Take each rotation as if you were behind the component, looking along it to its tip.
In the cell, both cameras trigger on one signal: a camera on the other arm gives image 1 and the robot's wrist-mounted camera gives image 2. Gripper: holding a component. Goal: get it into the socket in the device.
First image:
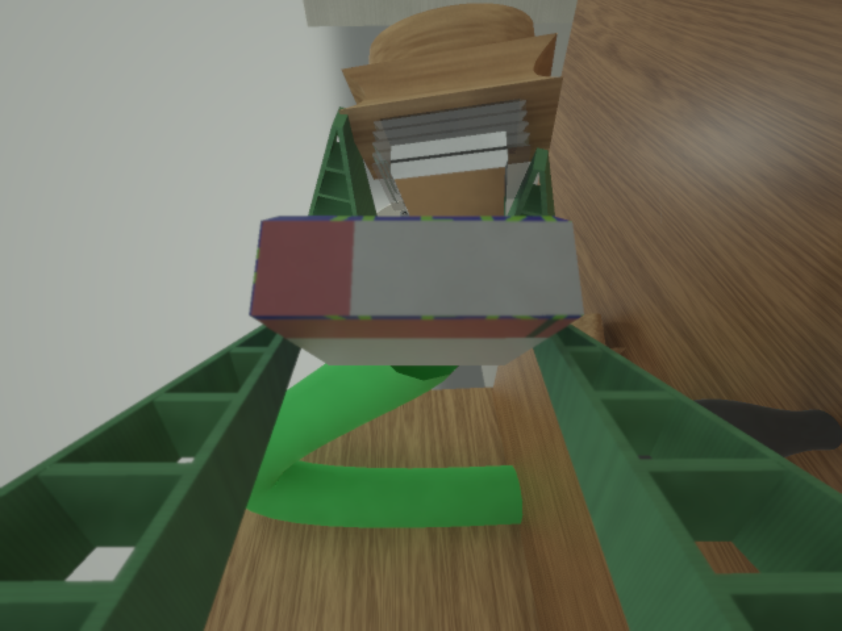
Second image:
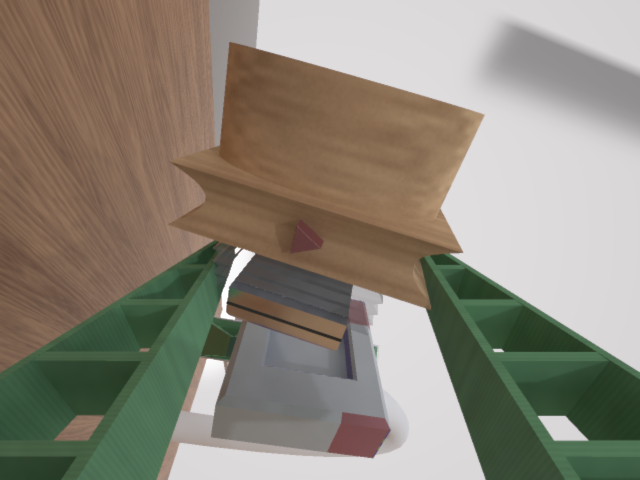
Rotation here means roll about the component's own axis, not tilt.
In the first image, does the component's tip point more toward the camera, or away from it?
Toward

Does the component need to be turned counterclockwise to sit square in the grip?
Yes

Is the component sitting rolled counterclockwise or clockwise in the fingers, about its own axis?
Clockwise

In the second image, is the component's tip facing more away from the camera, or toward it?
Away
